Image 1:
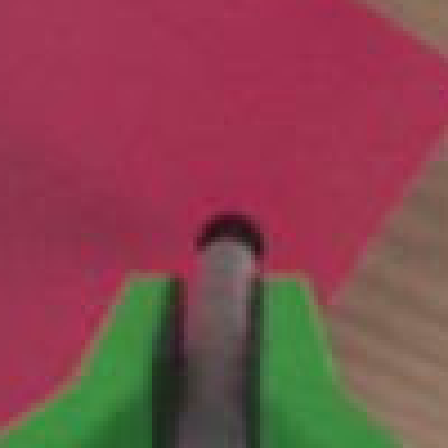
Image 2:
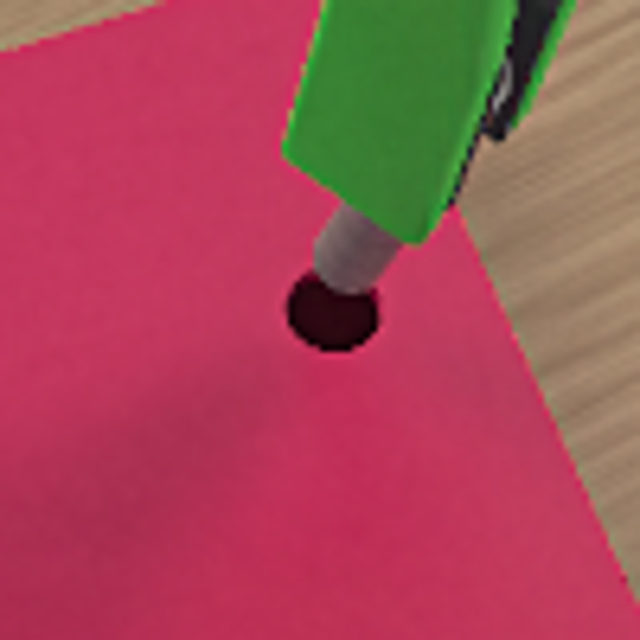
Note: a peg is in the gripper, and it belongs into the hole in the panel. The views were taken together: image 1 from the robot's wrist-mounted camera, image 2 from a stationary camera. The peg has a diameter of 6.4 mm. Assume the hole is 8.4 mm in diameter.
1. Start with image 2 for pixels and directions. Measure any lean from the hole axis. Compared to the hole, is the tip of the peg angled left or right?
Left.
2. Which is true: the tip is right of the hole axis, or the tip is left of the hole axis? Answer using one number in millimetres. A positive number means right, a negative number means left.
1
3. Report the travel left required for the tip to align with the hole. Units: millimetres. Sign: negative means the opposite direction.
1
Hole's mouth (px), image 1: (230, 246)
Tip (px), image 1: (227, 265)
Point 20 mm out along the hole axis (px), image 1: (216, 280)
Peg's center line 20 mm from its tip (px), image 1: (219, 341)
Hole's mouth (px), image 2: (333, 309)
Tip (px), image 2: (348, 258)
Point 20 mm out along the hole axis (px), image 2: (352, 196)
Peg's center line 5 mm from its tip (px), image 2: (364, 235)
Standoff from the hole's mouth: 9 mm
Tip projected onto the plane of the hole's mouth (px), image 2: (340, 309)
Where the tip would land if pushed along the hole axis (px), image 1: (232, 250)
